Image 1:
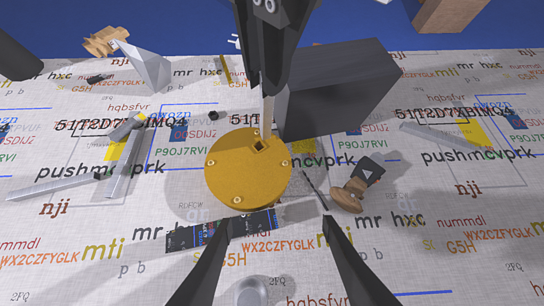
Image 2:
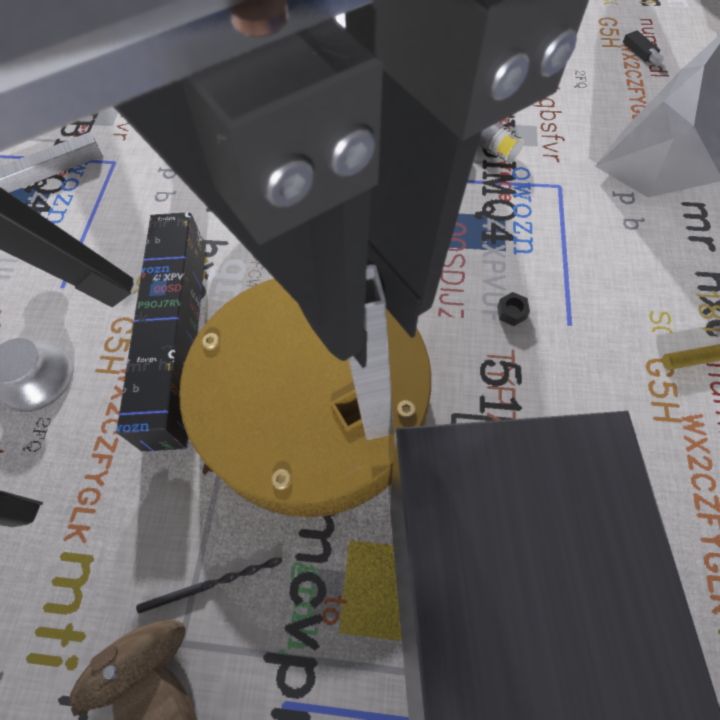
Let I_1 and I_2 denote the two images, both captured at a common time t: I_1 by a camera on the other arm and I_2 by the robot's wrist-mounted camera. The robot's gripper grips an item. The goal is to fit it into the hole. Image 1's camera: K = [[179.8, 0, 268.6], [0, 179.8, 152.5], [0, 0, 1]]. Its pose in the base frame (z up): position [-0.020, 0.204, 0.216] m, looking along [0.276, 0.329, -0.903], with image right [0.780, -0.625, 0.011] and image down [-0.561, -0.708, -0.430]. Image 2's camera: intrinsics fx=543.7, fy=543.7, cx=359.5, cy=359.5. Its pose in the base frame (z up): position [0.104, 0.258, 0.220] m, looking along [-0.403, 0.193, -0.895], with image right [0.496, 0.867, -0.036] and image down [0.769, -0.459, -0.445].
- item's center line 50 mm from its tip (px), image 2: (368, 366)
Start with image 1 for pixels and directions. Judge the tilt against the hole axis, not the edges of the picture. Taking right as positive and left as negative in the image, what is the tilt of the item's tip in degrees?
-2°
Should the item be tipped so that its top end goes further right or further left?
left
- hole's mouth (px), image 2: (353, 408)
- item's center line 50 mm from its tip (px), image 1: (266, 109)
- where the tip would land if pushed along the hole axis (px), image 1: (265, 138)
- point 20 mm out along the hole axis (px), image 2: (350, 386)
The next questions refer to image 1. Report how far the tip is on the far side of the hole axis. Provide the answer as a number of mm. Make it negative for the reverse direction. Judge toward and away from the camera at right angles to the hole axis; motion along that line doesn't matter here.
9.7
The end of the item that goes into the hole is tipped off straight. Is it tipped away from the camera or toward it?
away
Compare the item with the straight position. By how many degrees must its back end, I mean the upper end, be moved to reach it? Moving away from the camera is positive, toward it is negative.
+2°
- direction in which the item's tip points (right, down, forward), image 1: [-0.04, 0.40, 0.92]
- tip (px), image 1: (265, 135)
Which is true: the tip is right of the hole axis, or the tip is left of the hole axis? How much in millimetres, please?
right, 7.8 mm
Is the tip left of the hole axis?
no
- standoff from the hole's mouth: 6.3 mm
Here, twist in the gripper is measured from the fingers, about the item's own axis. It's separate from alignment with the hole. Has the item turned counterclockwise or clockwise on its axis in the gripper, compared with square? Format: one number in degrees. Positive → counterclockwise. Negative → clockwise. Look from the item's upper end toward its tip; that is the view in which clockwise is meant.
-23
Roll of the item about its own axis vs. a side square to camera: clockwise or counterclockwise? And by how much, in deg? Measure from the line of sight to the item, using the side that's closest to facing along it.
Hard to tell from this view: somewhere between 16° counterclockwise and 47° counterclockwise. A closer look or another angle would help.
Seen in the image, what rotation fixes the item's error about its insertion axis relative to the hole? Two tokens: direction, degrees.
anticlockwise 18
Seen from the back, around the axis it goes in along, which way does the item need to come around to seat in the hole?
Counterclockwise
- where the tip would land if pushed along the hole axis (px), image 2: (377, 429)
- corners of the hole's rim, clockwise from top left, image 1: (252, 145), (259, 140), (265, 146), (258, 151)
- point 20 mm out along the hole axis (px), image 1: (258, 137)
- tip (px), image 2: (377, 424)
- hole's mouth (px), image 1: (259, 145)
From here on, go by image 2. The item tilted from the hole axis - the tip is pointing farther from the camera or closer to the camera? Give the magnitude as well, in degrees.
farther, 1°
